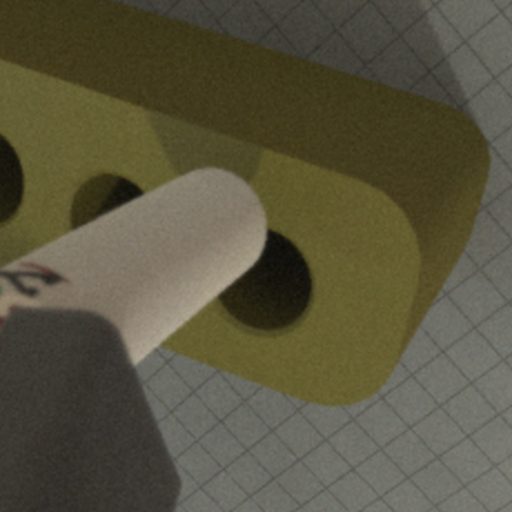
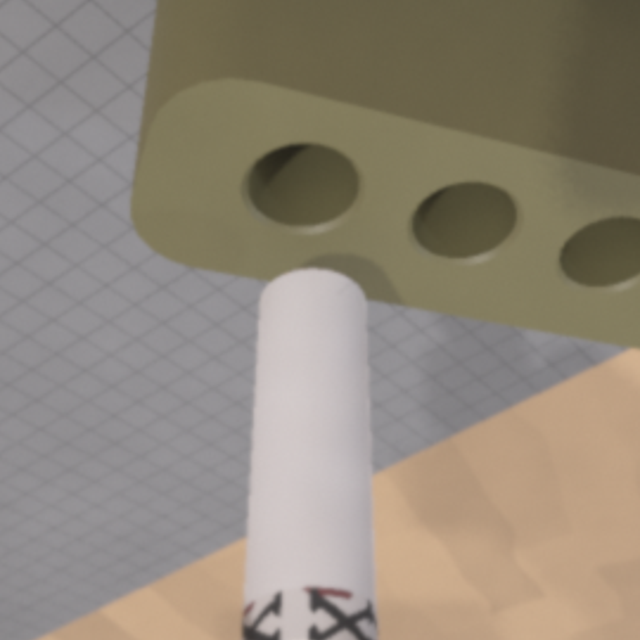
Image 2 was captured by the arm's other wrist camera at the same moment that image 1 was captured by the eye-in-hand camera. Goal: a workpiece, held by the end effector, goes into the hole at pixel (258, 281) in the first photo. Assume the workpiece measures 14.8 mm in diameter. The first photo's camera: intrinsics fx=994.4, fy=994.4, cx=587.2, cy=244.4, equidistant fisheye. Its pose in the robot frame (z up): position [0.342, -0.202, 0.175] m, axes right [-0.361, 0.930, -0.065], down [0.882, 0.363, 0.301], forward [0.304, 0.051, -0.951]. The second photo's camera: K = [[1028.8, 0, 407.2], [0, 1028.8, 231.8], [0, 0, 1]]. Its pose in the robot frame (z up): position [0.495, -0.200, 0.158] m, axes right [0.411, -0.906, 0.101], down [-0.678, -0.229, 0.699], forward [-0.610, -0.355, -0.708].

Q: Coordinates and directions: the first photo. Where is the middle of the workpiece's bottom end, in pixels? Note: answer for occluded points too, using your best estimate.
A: (216, 222)
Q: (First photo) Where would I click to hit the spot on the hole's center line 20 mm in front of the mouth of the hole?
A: (201, 334)
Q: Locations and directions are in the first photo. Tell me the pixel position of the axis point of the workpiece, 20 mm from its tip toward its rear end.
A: (152, 264)
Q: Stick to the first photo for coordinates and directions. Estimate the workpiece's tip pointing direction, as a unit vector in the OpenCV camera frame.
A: [0.02, -0.26, 0.97]
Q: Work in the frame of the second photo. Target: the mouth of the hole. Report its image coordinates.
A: (303, 190)
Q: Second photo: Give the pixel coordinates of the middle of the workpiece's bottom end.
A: (313, 298)
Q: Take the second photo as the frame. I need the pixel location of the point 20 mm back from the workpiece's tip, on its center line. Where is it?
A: (312, 419)
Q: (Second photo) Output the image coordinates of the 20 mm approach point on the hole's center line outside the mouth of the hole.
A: (308, 296)
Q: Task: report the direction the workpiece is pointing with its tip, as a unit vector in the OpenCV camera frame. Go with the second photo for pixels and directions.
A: [-0.06, -0.73, 0.68]
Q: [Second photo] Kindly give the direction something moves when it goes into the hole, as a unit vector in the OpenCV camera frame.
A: [-0.10, -0.70, 0.71]
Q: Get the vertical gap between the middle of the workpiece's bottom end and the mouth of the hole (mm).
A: 10
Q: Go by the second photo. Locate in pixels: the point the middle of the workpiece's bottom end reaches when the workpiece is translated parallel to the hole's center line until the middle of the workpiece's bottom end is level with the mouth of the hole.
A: (310, 248)
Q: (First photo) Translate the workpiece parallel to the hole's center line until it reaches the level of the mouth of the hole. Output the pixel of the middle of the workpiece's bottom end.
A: (245, 202)
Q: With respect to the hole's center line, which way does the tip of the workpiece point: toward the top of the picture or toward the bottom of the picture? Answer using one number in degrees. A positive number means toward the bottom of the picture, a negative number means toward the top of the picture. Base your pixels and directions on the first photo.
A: +3
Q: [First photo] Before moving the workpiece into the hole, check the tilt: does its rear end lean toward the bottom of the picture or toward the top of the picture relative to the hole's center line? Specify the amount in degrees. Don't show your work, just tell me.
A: 3 deg up
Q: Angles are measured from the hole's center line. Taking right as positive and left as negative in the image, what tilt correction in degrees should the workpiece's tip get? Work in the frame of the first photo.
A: 2°
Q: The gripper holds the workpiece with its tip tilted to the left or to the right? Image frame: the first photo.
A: The tip is tilted to the left.
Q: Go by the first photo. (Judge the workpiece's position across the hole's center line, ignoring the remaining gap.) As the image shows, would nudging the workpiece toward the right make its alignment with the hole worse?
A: No
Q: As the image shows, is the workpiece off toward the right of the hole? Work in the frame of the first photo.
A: No
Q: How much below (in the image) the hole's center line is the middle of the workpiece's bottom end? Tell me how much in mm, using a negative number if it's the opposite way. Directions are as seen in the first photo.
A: -12
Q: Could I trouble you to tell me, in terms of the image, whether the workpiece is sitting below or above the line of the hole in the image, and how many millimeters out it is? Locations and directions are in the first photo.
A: Above, 12 mm
